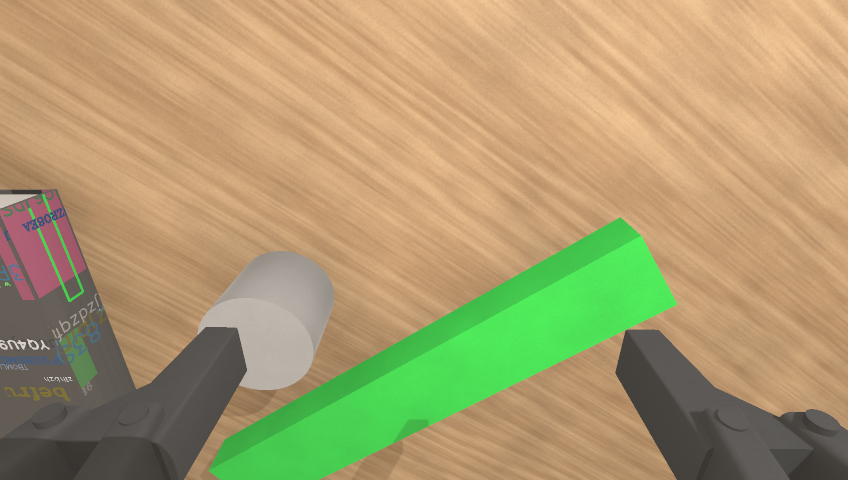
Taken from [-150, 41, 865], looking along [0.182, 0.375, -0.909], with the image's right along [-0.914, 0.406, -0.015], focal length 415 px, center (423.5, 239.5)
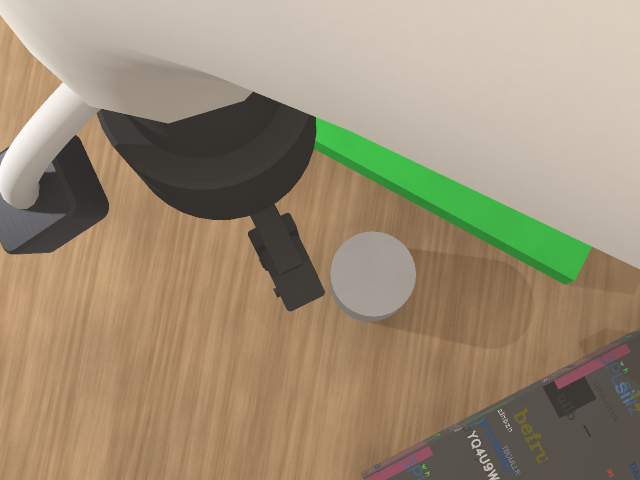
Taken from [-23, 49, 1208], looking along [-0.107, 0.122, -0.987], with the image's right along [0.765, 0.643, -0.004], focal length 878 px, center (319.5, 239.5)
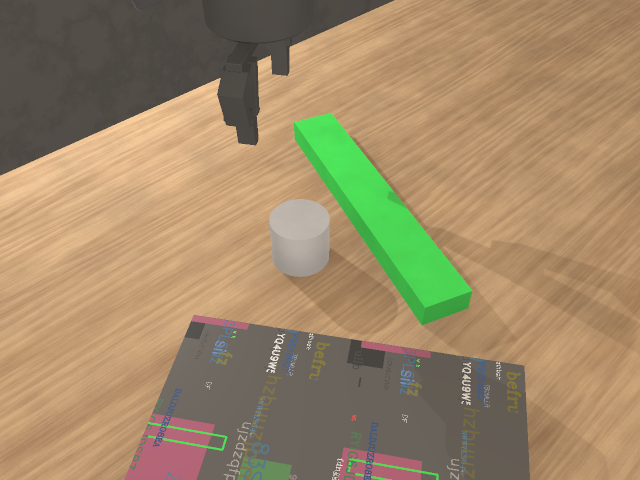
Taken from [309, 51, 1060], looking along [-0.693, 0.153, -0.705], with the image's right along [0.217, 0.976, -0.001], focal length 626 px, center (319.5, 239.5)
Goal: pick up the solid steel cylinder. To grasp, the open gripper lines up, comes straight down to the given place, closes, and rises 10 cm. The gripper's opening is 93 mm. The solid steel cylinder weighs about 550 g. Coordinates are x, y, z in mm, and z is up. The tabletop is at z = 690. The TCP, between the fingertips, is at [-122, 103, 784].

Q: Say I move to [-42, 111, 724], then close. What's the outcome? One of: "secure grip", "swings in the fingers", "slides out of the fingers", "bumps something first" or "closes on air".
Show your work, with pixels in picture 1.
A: Open fingertips: [154, 330] and [374, 331]
Their height above the table: 34 mm
Way in: clear.
The fingers overlap it by 7 mm from their tips.
Width at the pads: 46 mm
Once gripped, the pads press on it head-on.
Weight: about 550 g
Center of mass: [273, 317], 2 mm horizontally from the middle of where it's gripped
The pads can hold that.
Answer: secure grip

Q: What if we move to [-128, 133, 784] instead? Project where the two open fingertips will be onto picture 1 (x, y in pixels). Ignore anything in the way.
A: [321, 424] and [665, 427]

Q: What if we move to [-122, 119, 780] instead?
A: [283, 385] and [628, 388]

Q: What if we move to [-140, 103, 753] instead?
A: [332, 266] and [636, 267]

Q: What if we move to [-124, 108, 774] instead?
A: [273, 339] and [615, 342]
